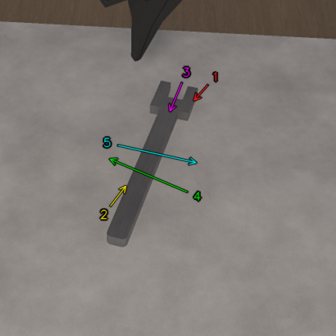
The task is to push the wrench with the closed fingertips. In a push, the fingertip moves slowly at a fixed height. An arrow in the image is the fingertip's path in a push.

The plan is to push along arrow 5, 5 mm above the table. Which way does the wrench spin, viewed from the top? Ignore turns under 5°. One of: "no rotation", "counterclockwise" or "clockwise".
counterclockwise
